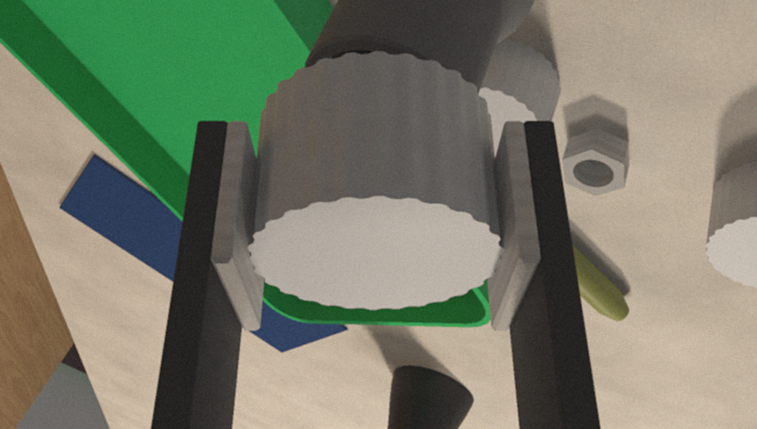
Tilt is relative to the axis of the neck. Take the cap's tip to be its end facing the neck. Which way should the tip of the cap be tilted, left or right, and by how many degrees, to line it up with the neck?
Right, 19.1 degrees
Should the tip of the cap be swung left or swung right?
It should be swung right.
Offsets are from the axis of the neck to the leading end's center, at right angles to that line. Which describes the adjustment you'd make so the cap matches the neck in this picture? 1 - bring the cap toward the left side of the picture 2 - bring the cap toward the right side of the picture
1
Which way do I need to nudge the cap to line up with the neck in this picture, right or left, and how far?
Left, 1 mm
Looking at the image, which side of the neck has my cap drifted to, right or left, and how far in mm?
Right, 1 mm
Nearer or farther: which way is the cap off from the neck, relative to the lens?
Nearer
